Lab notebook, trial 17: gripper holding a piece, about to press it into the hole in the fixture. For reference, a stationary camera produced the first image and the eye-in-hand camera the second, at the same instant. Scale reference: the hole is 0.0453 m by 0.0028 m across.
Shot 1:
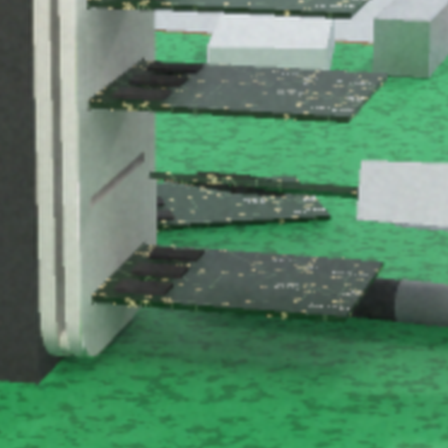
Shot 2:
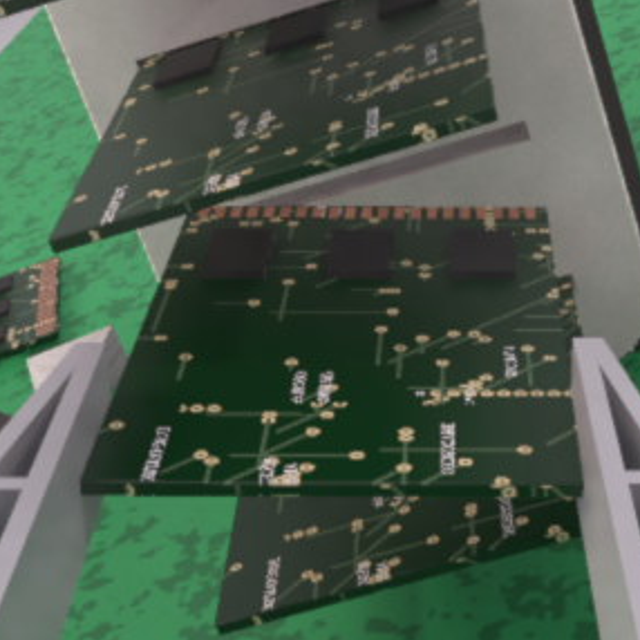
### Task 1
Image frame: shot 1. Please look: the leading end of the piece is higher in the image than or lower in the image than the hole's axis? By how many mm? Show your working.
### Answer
Leading end at (175, 179), hole at (118, 179)
Gap along the axis ≈ 13.7 mm
Pushed straight in, it lands at (119, 176)
Its miss has a component of 3.3 px up in the image
Scale that way ≈ 4.28 px/mm
Offset = 3.3 / 4.28 = 0.8 mm
Final answer: Higher, 0.8 mm

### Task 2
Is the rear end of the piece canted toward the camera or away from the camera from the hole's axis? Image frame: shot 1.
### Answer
Toward

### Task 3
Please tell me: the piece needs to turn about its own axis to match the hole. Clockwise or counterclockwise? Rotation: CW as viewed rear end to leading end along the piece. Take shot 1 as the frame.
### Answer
Counterclockwise

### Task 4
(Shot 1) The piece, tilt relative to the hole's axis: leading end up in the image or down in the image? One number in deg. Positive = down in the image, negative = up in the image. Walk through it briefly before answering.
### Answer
Leading end at (175, 179)
30 mm back along its center line: (300, 188)
If it were straight, that would be at (300, 187)
The difference has a component of 1.0 px down in the image
At about 4.36 px/mm, that's 1.0 / 4.36 = 0.2 mm
Its rear end leans asin(0.2 / 30) = 0° that way
Final answer: 0

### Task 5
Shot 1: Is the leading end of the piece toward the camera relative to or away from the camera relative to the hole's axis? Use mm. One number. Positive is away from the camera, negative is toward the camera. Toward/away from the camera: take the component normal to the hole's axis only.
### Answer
1.0
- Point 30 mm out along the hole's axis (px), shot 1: (242, 187)
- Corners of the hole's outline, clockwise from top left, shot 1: (89, 198), (144, 150), (144, 161), (89, 210)
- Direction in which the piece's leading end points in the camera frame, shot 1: [-0.95, -0.09, 0.29]
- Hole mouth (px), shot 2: (363, 179)
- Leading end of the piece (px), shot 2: (368, 211)
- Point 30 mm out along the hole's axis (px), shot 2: (356, 269)
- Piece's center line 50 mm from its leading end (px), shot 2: (342, 405)
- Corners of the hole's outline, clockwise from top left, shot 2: (197, 218), (525, 120), (531, 139), (205, 237)
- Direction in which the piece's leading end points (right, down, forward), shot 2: [0.01, -0.38, 0.92]
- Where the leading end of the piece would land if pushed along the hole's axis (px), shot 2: (370, 173)

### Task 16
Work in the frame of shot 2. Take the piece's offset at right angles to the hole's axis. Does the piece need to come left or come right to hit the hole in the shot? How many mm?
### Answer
Left, 0.9 mm

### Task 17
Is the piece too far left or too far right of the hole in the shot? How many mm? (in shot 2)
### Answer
Right, 0.9 mm

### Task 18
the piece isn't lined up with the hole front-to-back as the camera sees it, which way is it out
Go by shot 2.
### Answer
forward, toward the camera

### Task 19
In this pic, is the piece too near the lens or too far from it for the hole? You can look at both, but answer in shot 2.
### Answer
Too near
